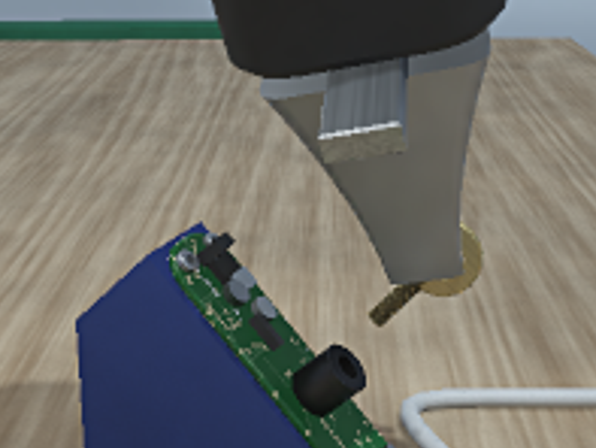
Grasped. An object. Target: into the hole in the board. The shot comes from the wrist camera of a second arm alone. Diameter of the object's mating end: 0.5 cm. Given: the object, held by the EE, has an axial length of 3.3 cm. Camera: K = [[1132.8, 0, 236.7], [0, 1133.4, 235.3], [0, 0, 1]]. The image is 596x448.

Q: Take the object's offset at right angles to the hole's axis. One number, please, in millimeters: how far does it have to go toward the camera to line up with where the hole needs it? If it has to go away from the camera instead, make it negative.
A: +15.4 mm
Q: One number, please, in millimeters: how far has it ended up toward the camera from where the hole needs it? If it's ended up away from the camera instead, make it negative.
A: -15.4 mm
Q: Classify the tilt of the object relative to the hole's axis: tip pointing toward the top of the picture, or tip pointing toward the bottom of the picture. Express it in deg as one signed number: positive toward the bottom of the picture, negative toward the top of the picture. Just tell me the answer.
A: 6
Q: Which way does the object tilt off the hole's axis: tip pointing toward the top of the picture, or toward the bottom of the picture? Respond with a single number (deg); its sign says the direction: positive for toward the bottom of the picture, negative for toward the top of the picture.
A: 6
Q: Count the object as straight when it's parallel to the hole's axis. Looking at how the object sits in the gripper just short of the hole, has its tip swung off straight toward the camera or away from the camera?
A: Its tip has swung 10° toward the camera.
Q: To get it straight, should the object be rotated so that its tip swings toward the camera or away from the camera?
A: Away from the camera
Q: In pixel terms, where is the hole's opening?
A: (348, 366)
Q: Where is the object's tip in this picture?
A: (374, 320)
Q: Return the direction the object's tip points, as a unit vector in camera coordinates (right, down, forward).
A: [-0.66, 0.67, 0.34]
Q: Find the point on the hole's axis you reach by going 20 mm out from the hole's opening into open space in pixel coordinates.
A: (409, 321)
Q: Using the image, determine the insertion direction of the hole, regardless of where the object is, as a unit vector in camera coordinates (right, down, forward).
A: [-0.65, 0.57, 0.50]
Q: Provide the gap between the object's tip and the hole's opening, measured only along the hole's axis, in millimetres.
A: 5.1 mm
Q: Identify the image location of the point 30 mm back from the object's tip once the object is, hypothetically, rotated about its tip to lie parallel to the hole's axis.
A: (466, 251)
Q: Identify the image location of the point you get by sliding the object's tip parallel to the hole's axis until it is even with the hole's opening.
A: (360, 330)
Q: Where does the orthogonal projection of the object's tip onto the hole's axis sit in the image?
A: (363, 355)
